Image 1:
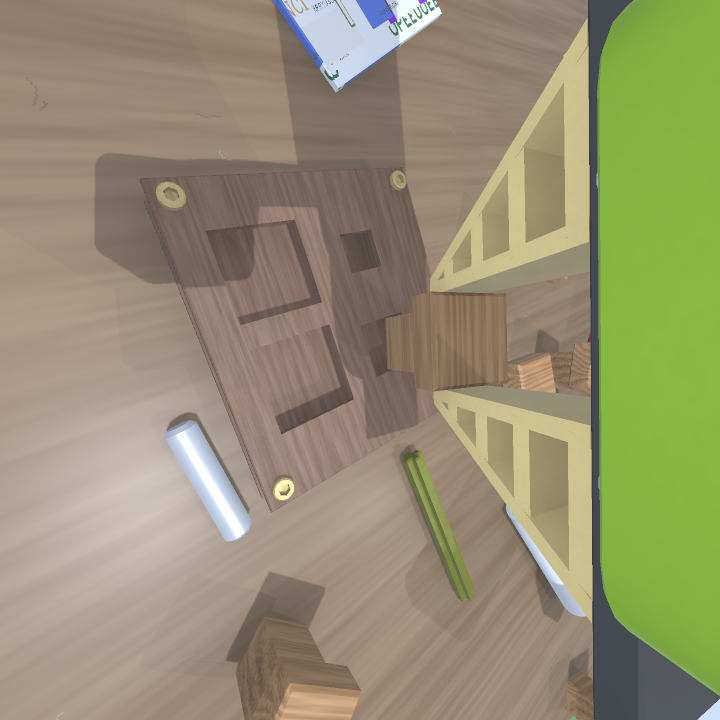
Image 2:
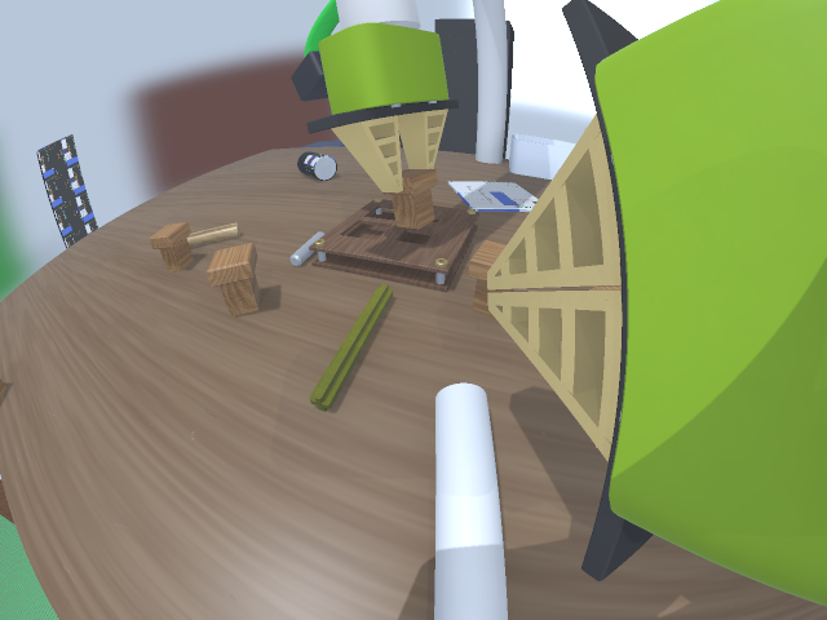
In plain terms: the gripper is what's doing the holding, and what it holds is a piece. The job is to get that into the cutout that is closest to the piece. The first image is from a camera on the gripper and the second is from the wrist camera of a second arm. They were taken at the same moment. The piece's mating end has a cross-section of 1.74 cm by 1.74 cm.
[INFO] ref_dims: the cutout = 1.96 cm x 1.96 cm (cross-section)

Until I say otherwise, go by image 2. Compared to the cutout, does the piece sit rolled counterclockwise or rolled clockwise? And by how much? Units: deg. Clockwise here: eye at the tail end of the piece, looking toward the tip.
clockwise, 16.2°
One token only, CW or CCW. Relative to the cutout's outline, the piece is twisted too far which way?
CW
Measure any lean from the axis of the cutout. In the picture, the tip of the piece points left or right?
right
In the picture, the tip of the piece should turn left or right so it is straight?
left
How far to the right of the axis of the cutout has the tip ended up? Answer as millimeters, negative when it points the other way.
+0.5
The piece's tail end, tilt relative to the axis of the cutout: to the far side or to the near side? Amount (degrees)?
far side, 3.1°
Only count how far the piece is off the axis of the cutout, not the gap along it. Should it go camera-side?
No.
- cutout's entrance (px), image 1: [389, 343]
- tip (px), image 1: [408, 342]
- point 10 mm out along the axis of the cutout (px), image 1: [406, 341]
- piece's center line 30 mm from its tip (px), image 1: [467, 340]
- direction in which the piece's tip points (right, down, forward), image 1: [-0.37, -0.03, 0.93]
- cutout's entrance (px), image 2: [415, 236]
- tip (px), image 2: [416, 222]
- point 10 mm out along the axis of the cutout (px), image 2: [415, 222]
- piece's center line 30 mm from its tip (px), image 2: [408, 177]
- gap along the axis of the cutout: 10.0 mm
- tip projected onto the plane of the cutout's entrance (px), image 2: [415, 237]
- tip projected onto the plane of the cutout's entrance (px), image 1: [391, 344]
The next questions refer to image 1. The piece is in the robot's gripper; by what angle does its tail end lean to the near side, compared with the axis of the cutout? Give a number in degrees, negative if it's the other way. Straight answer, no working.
+9.2
